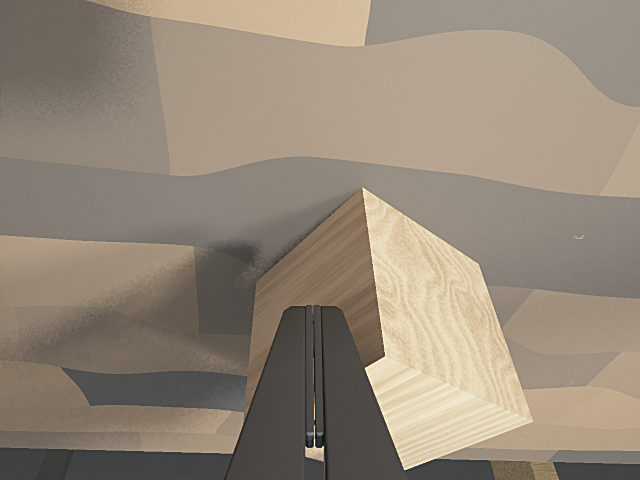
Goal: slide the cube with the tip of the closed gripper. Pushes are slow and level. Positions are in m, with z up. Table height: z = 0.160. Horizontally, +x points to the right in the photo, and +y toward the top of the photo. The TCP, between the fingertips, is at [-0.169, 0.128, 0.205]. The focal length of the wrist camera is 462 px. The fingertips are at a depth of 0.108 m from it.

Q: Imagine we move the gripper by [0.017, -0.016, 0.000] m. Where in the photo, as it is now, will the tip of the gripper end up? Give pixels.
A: [379, 348]

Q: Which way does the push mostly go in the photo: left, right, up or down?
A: right

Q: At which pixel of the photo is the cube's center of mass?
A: [374, 341]

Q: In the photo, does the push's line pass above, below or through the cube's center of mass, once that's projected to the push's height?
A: Above it

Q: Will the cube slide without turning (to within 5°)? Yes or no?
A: No
